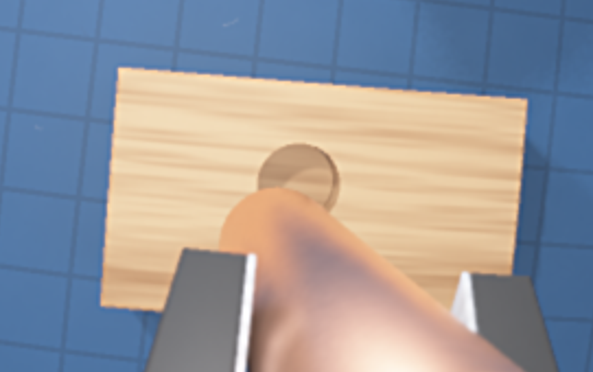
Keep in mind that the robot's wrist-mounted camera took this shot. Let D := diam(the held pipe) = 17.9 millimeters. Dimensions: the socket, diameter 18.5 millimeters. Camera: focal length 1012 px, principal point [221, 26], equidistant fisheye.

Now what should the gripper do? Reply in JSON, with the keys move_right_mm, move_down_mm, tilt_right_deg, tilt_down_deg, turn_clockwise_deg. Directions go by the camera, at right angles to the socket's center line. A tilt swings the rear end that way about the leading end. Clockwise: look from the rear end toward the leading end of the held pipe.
{"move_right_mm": 11.1, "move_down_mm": -3.1, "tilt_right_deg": 0, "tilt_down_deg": 0, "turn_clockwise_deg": 0}
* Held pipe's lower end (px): [276, 244]
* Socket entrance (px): [298, 185]
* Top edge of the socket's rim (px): [298, 143]
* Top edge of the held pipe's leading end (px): [277, 187]
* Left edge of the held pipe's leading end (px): [219, 245]
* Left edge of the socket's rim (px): [256, 185]
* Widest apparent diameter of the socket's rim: 84 px
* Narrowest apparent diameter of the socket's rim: 82 px
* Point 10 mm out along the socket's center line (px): [304, 189]

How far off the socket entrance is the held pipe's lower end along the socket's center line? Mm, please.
Unclear when looking along the axis: about 57 to 80 mm. A look from the side would settle it.
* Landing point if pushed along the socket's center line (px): [248, 199]
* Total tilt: 0°
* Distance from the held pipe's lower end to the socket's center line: 11.5 mm
